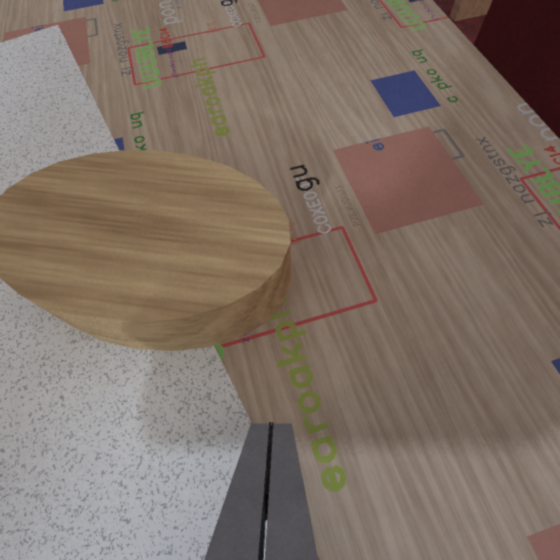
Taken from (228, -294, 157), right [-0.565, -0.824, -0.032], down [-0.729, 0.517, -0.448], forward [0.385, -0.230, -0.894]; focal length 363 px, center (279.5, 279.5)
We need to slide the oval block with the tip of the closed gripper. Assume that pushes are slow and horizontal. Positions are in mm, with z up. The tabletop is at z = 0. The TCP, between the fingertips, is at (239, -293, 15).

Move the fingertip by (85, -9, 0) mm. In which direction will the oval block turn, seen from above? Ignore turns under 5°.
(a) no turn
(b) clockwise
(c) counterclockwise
c

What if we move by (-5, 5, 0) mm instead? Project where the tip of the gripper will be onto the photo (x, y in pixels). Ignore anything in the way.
(268, 456)

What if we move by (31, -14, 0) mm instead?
(257, 343)

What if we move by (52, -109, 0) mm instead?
(398, 199)

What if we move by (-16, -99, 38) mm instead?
(556, 276)
